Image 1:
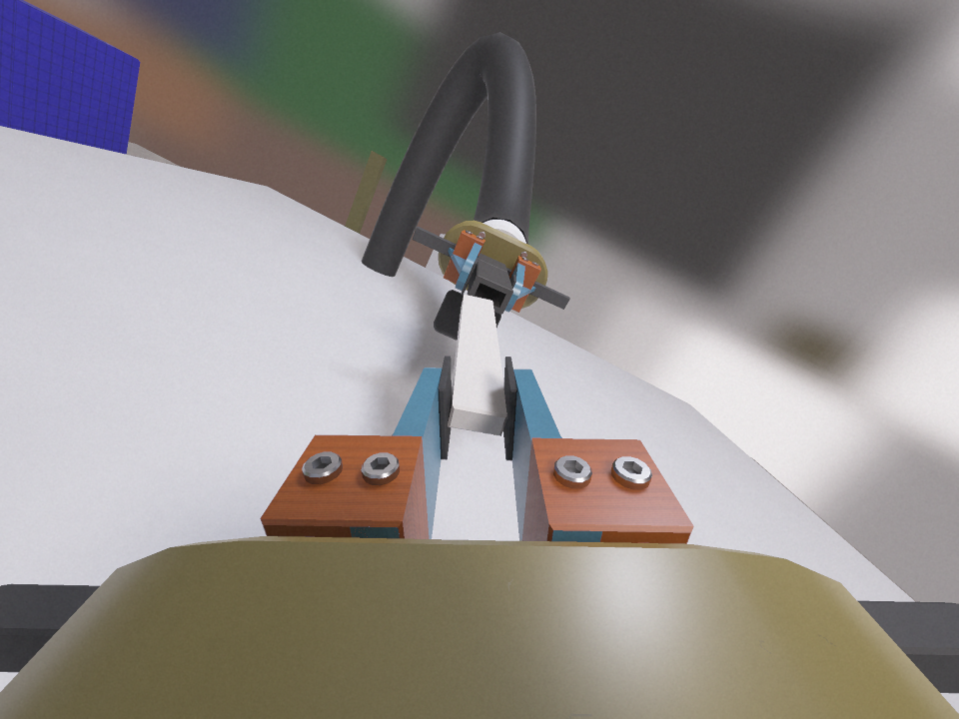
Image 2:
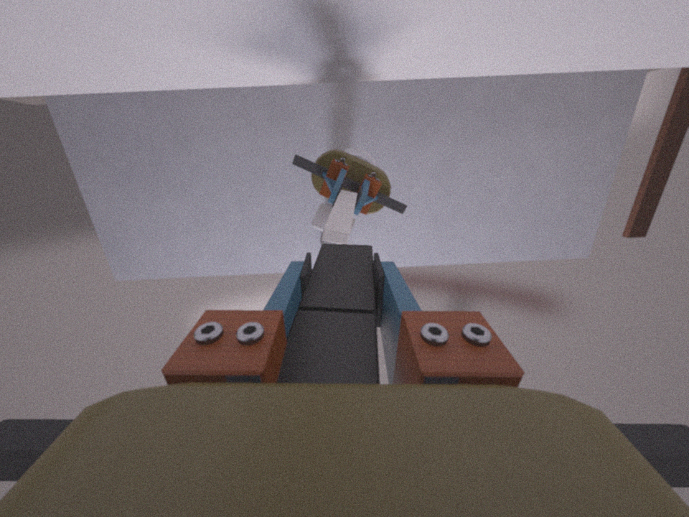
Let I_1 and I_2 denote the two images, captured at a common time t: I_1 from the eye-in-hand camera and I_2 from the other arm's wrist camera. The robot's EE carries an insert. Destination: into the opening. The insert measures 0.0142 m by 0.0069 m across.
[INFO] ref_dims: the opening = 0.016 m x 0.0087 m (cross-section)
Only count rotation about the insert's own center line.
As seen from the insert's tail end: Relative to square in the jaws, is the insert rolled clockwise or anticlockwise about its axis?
clockwise
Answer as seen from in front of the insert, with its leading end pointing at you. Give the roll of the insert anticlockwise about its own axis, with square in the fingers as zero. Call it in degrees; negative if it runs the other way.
12
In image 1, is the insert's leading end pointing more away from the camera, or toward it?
away
